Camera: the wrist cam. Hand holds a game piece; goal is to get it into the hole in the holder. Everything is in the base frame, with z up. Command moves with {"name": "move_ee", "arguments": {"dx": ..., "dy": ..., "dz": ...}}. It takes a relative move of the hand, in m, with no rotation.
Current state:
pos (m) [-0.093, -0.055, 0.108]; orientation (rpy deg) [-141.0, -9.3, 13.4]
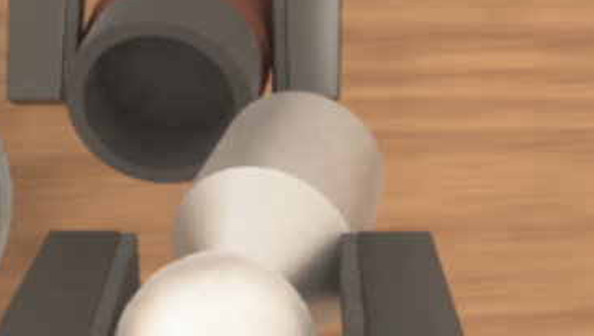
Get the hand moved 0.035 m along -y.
{"name": "move_ee", "arguments": {"dx": 0.000, "dy": -0.035, "dz": 0.000}}
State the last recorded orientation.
[-141.0, -9.3, 13.4]
